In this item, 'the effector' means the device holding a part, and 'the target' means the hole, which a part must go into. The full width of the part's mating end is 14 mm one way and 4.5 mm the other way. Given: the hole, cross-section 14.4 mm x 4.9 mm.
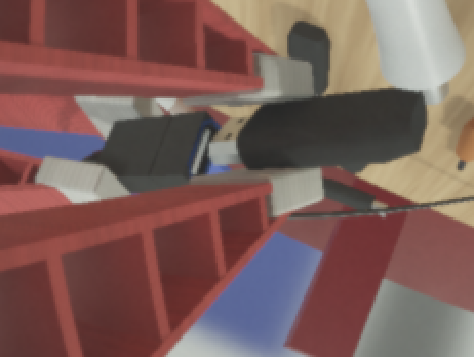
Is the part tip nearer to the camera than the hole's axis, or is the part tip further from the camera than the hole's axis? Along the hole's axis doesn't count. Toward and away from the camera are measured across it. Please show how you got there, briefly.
Tip at [223, 138], hole at [203, 150]
Gap along the axis ≈ 3.1 mm
Pushed straight in, it lands at [212, 139]
Its miss has a component of 10.0 px further from the camera
Scale that way ≈ 2.75 px/mm
Offset = 10.0 / 2.75 = 3.6 mm
So: Further

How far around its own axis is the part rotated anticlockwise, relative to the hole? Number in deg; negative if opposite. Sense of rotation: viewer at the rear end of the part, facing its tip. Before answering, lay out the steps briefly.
Across its tip, its midline runs from [219, 129] to [227, 146]
Matched to the hole, that would run from [218, 132] to [228, 143]
So it's rolled about 22° clockwise
So: -22

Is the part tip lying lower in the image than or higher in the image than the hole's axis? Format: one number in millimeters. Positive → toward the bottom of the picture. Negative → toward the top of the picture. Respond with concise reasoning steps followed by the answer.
Tip at [223, 138], hole at [203, 150]
Gap along the axis ≈ 3.1 mm
Pushed straight in, it lands at [212, 139]
Its miss has a component of 11.0 px toward the top of the picture
Scale that way ≈ 4.5 px/mm
Offset = 11.0 / 4.5 = 2.4 mm
So: -2.4

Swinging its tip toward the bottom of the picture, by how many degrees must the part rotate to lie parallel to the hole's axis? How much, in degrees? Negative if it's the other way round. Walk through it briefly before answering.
Tip at [223, 138]
30 mm back along its center line: [345, 127]
If it were straight, that would be at [345, 127]
The difference has a component of 0.0 px toward the bottom of the picture
At about 5.08 px/mm, that's 0.0 / 5.08 = 0.0 mm
Its rear end leans asin(0.0 / 30) = 0° that way
So: 0

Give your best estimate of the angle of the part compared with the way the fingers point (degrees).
90
